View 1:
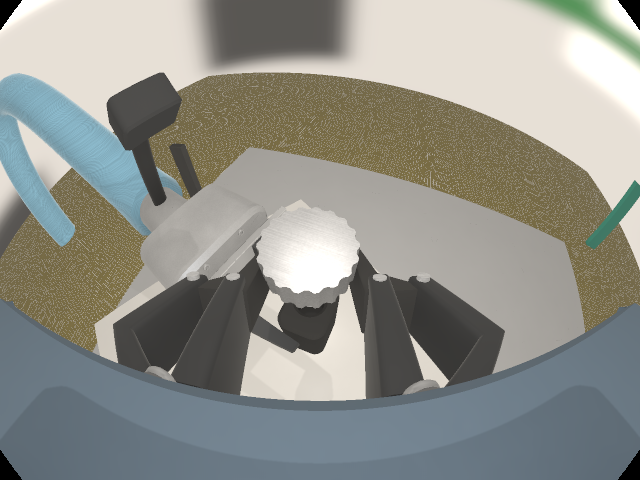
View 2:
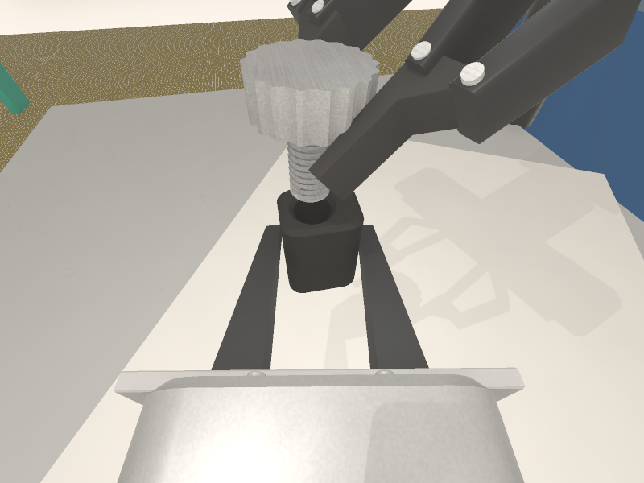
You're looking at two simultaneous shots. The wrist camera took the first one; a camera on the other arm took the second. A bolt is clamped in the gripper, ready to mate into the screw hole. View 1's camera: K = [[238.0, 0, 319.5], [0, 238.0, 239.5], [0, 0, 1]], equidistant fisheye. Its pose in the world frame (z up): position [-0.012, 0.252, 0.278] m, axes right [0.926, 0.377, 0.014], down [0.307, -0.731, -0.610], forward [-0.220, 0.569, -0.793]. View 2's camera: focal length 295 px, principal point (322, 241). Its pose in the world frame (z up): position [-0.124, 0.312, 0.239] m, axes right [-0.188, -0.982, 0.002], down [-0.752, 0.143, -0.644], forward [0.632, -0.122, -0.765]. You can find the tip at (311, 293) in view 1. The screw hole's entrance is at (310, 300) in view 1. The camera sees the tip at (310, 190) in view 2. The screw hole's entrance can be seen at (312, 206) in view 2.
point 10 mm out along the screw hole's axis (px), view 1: (309, 293)
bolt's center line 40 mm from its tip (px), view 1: (308, 253)
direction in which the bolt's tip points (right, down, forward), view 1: [0.00, 0.58, 0.81]
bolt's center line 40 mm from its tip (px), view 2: (310, 82)
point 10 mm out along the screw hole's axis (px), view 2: (311, 188)
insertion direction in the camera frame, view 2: [0.00, 0.63, 0.77]
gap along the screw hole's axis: 8.7 mm
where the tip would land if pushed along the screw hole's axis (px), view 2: (310, 206)
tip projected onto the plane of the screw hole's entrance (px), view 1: (311, 300)
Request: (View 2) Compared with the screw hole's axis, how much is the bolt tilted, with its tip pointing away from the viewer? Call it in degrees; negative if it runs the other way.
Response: -1
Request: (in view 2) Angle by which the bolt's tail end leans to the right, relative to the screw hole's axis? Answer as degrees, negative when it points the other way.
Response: 2
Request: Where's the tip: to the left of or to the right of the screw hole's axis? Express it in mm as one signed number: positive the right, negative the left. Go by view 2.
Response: -0.7
